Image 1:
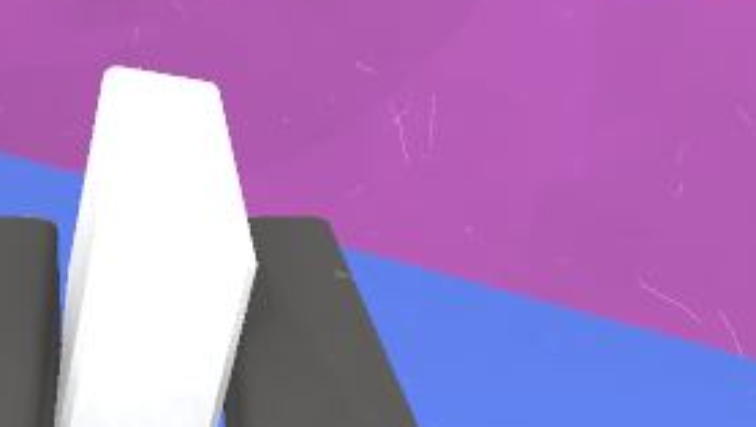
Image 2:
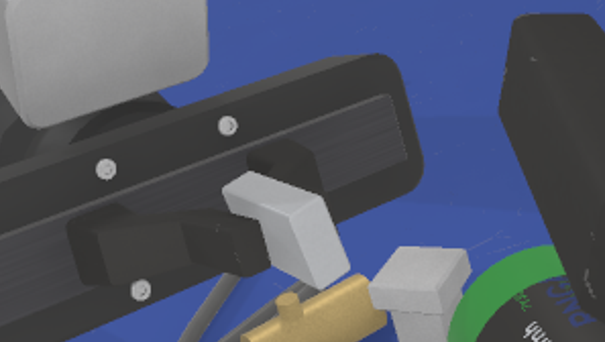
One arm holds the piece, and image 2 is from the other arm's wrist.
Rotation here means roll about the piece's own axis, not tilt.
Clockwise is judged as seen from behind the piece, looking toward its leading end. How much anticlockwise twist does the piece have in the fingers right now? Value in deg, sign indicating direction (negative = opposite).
-10
